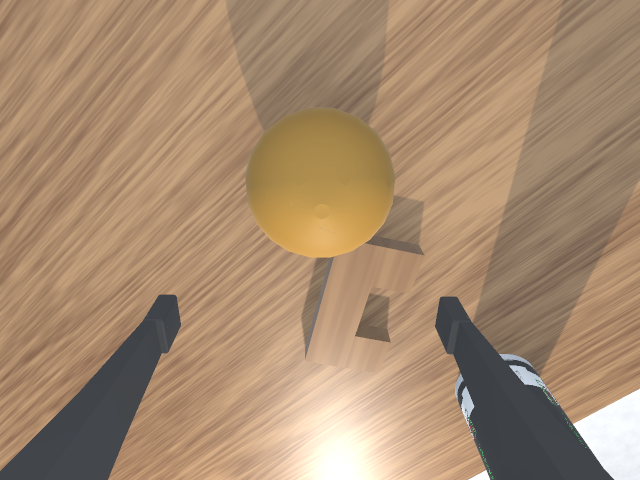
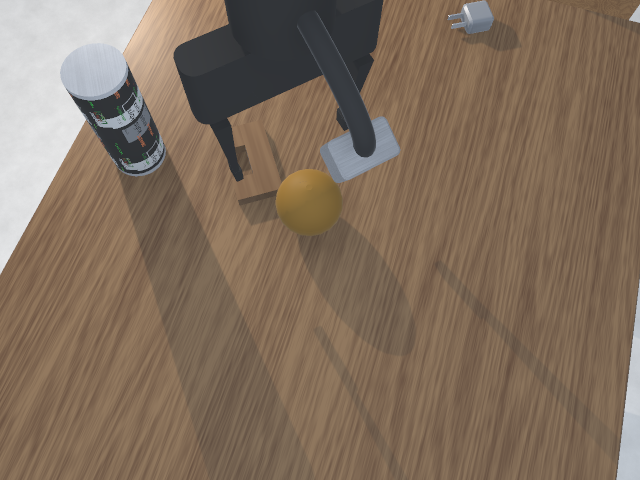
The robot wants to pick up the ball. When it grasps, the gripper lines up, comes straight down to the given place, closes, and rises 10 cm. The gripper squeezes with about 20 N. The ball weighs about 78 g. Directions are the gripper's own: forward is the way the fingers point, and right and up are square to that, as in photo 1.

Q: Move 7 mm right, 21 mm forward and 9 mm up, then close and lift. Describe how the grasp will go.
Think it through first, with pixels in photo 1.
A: Open fingertips: (206, 264) and (441, 266)
Their height above the table: 43 mm
Way in: clear.
The fingers overlap it by 4 mm from their tips.
They only catch its edge, so the first finger pushes it aside.
Answer: A finger catches its edge, and pushes it aside.

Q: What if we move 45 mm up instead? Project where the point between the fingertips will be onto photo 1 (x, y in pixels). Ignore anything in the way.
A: (310, 204)

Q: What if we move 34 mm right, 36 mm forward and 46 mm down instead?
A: (372, 343)

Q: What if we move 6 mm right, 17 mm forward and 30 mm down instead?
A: (321, 342)

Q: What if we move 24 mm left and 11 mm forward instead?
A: (251, 294)

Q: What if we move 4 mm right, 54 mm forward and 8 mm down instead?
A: (317, 263)

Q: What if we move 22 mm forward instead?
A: (309, 282)

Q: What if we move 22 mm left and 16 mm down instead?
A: (256, 342)

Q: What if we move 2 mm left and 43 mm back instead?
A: (301, 396)
